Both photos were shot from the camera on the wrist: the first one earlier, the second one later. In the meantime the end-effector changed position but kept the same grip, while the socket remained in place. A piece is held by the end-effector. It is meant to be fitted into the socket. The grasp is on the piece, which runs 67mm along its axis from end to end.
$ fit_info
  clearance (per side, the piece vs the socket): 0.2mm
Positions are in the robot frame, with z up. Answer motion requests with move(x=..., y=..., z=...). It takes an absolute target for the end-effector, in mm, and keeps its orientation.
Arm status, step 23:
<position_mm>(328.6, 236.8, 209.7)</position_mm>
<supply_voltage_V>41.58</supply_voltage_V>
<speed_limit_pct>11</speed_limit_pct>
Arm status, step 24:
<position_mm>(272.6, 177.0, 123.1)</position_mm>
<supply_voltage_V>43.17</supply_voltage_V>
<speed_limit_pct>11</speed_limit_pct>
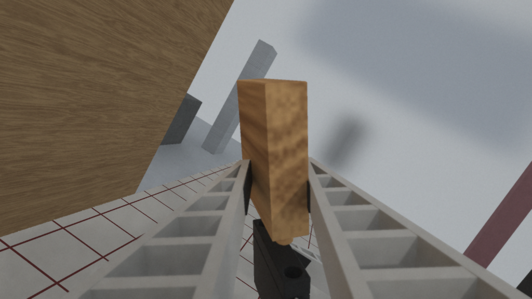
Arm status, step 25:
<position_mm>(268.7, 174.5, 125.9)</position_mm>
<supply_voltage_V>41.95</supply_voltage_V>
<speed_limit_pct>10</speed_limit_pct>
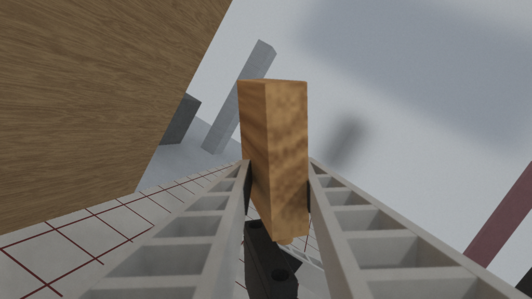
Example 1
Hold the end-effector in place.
move(x=268.7, y=174.5, z=125.9)
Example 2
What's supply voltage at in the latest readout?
41.95 V
